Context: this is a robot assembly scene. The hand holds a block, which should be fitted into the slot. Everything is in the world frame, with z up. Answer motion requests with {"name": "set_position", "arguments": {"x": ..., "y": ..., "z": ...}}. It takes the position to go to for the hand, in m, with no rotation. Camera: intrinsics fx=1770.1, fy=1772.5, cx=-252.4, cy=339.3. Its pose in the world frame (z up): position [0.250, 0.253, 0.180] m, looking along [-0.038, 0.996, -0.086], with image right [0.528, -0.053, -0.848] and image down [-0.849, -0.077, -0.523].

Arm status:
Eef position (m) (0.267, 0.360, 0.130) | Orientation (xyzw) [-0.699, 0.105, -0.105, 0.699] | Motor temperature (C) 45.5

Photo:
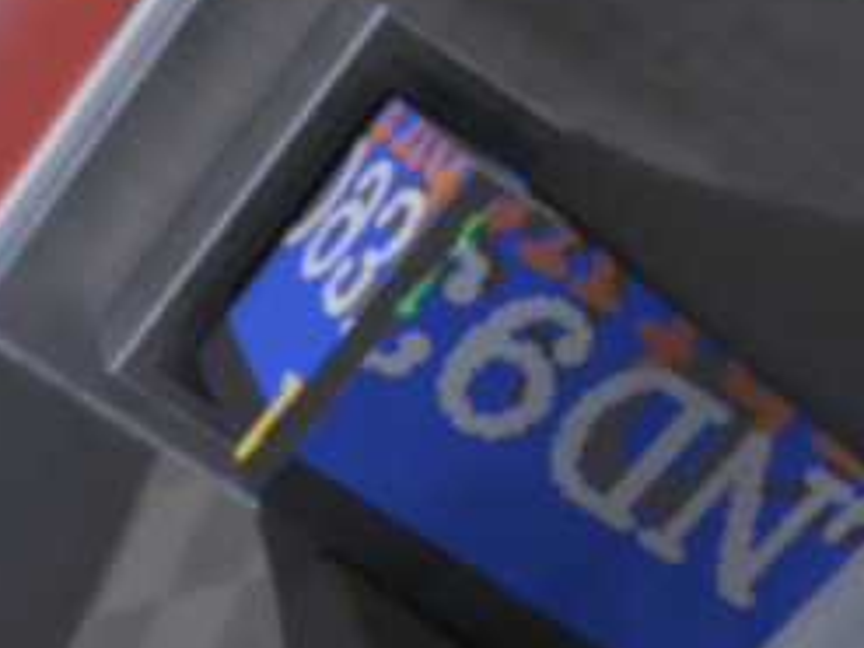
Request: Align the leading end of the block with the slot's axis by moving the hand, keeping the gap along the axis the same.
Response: {"name": "set_position", "arguments": {"x": 0.267, "y": 0.360, "z": 0.130}}
